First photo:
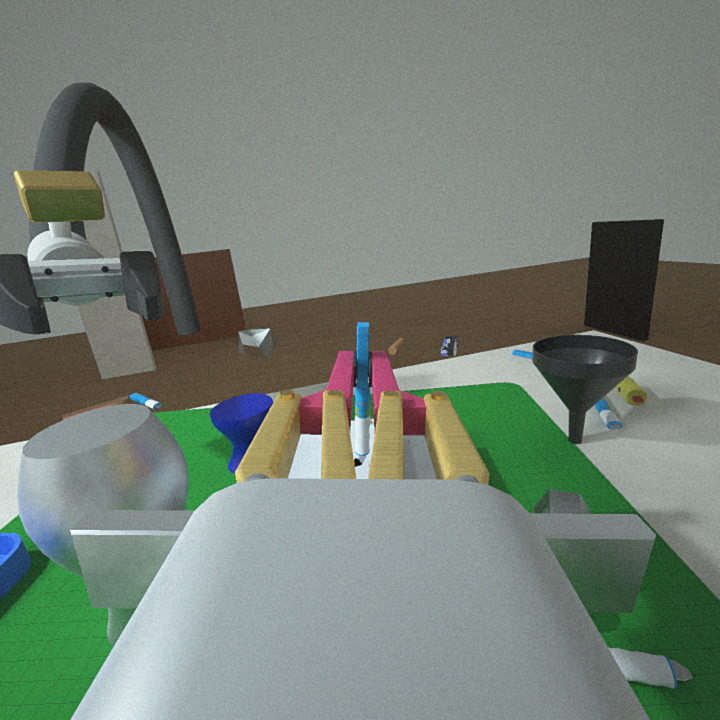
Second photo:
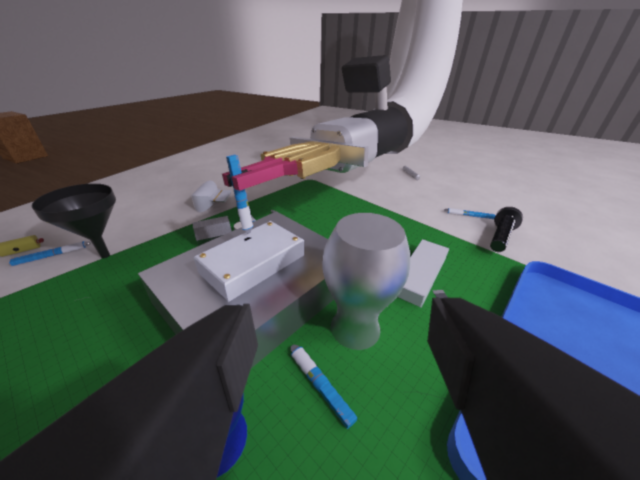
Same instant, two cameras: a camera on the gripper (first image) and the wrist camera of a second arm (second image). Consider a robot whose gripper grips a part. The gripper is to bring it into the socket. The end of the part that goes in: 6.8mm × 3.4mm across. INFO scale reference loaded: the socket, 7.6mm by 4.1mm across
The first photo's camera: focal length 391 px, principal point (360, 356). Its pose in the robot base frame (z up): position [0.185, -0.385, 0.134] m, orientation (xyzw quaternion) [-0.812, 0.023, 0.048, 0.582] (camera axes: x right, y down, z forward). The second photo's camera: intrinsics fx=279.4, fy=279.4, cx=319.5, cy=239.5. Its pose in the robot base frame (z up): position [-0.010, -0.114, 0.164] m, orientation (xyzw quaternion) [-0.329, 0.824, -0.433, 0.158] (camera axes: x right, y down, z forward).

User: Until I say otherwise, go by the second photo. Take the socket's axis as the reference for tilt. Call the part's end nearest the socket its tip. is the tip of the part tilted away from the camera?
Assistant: no
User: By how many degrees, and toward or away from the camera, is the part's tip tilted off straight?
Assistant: 5 degrees, toward the camera.
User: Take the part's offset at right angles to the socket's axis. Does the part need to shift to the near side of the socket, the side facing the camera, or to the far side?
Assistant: near
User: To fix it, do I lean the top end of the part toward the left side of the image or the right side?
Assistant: Right side
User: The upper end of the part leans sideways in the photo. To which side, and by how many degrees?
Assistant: Left, 3°
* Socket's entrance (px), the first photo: (358, 462)
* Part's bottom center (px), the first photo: (362, 461)
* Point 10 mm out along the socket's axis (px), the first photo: (356, 444)
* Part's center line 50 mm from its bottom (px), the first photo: (362, 362)
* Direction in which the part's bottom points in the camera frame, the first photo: [0.00, 0.95, 0.32]
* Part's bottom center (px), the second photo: (248, 233)
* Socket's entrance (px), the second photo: (247, 238)
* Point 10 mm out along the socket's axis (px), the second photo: (245, 229)
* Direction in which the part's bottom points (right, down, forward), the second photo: [0.06, 0.86, 0.52]
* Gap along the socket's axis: 0.0029 m
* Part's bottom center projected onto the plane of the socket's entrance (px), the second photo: (249, 236)
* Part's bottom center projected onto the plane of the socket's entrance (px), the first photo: (362, 466)
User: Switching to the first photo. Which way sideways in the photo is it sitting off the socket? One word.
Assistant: right
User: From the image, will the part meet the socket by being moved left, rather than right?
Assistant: Yes
